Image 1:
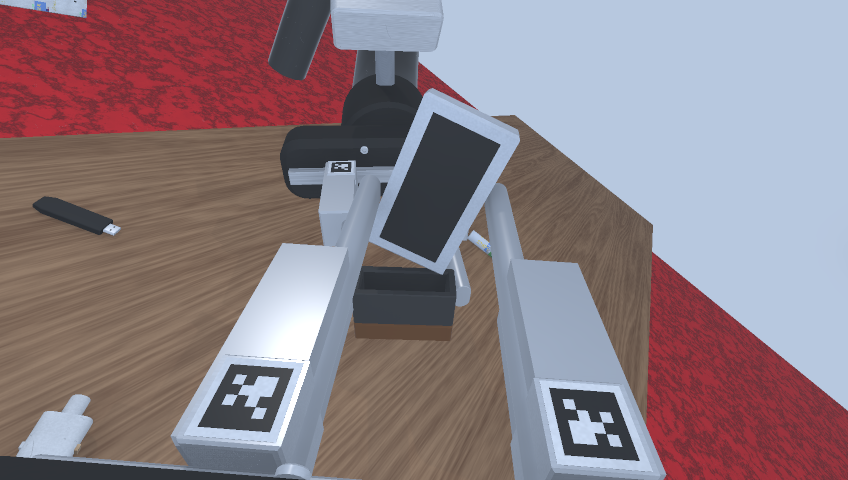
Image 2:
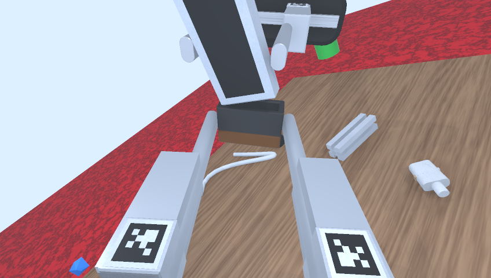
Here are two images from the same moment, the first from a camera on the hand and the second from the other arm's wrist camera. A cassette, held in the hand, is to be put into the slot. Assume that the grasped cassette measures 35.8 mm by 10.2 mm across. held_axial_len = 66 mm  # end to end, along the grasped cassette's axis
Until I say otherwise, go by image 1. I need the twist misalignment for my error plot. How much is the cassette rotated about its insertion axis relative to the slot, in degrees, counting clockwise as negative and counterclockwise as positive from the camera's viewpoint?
-11°

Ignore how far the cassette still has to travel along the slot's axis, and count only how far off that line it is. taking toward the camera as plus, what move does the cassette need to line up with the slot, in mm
+9 mm

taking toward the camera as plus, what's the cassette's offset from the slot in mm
-9 mm

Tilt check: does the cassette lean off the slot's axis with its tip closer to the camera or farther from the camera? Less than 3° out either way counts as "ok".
ok

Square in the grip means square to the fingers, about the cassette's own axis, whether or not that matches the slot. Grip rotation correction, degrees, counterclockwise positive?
+8°

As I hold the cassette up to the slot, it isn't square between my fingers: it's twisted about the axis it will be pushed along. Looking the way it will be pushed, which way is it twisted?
Clockwise

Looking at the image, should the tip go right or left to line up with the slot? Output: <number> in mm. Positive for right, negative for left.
0
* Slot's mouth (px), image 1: [404, 280]
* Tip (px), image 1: [405, 252]
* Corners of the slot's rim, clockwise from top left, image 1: [363, 270], [446, 273], [448, 290], [360, 287]
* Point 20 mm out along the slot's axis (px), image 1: [405, 242]
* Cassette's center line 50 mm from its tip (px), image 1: [455, 151]
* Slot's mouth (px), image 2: [251, 103]
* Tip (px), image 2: [250, 98]
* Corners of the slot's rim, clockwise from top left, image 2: [226, 97], [279, 102], [278, 110], [222, 105]
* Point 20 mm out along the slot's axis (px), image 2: [252, 74]
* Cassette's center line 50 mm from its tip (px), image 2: [217, 10]
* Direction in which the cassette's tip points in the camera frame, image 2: [0.33, 0.77, 0.54]
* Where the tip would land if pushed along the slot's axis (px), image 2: [249, 110]
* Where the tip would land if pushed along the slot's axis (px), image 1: [405, 267]
